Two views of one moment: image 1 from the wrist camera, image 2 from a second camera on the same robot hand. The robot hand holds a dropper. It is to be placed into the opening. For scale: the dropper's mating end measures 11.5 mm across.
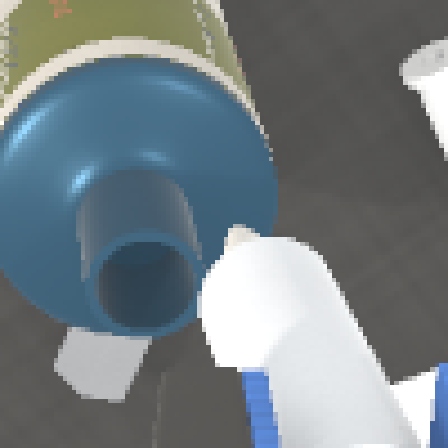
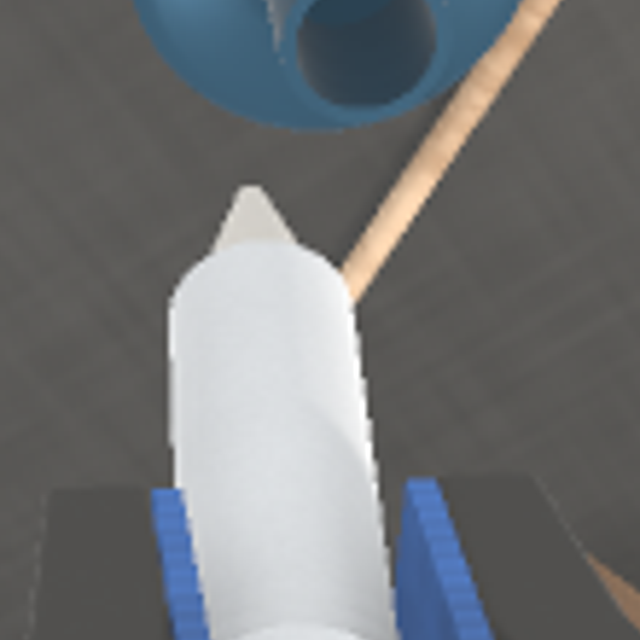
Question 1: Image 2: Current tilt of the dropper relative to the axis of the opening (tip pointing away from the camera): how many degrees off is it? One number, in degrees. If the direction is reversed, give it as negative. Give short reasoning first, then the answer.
Tip at [250, 197]
50 mm back along its center line: [282, 570]
If it were straight, that would be at [316, 538]
The difference has a component of 24.1 px away from the camera
At about 11.23 px/mm, that's 24.1 / 11.23 = 2.1 mm
Its tail end leans asin(2.1 / 50) = 2° that way, so its tip points towards the camera
=> -2

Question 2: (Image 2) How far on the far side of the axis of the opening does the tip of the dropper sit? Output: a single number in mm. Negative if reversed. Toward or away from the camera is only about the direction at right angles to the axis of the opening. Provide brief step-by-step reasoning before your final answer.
Image 2: tip at [250, 197], opening at [366, 43]
Image 1: tip at [237, 234], opening at [145, 286]
Let g be the gap along the axis, d the offset away from image 2's camera, and s the offset to the right in image 2
s ≈ -12.9 mm
In image 2 it looks 9.0 mm out along the axis: 0.44 g + 0.9 d + 0.06 s = 9.0
In image 1 it looks -4.0 mm out along the axis: 0.47 g - 0.87 d + 0.13 s = -4.0
Solving: g = 8.0 mm, d = 7.0 mm
=> 7.0

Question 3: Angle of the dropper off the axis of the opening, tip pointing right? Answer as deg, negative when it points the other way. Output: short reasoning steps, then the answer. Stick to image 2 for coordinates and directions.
Tip at [250, 197]
50 mm back along its center line: [282, 570]
If it were straight, that would be at [316, 538]
The difference has a component of 41.8 px left
At about 14.21 px/mm, that's 41.8 / 14.21 = 2.9 mm
Its tail end leans asin(2.9 / 50) = 3° that way, so its tip points right
=> 3
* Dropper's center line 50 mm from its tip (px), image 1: [328, 440]
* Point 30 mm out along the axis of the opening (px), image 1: [168, 412]
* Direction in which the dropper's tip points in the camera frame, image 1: [-0.14, -0.51, 0.85]
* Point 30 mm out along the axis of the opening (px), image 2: [417, 210]
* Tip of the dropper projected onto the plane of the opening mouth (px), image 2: [242, 153]
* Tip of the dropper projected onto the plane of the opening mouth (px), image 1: [229, 205]
